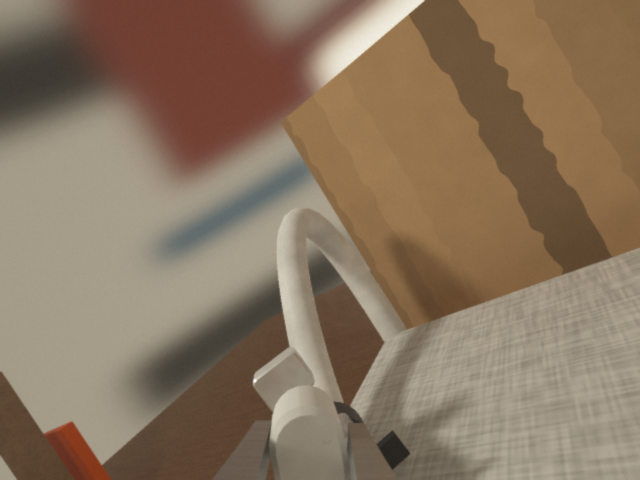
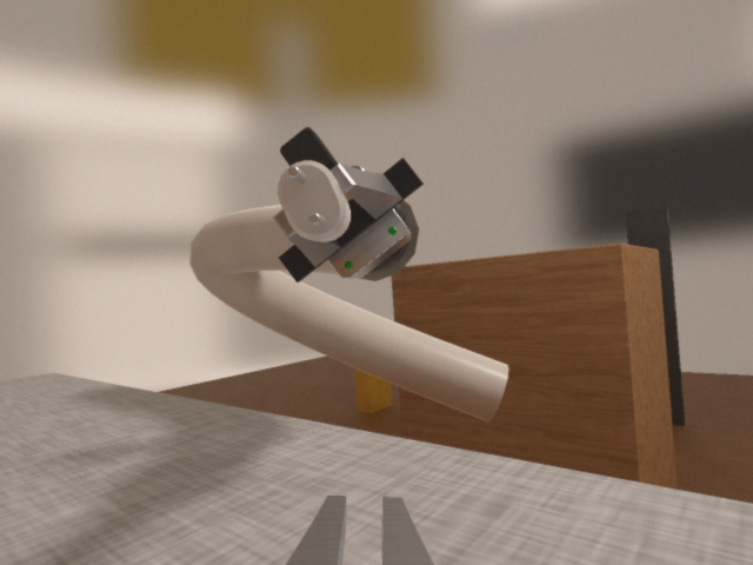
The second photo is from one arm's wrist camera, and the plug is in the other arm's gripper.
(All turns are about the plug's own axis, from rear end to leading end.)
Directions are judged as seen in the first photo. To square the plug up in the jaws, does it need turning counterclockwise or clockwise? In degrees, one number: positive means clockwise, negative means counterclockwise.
14
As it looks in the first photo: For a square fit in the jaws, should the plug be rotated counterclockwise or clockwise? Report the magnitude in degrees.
Clockwise, 14°
